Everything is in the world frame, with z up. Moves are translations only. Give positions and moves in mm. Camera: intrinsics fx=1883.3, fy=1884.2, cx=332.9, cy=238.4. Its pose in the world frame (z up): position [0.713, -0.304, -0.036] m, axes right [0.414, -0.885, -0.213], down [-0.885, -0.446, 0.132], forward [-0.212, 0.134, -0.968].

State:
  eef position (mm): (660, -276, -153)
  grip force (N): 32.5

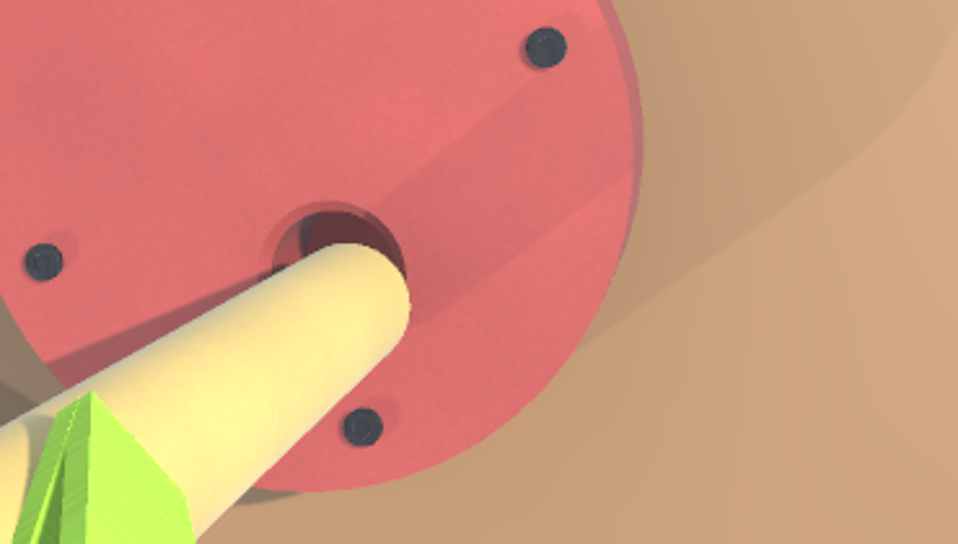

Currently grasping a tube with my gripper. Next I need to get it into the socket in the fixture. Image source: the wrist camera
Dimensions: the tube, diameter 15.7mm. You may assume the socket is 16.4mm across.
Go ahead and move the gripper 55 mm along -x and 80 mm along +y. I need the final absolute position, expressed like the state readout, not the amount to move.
(605, -196, -153)

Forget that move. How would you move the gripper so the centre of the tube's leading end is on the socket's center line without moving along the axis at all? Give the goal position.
(662, -272, -153)
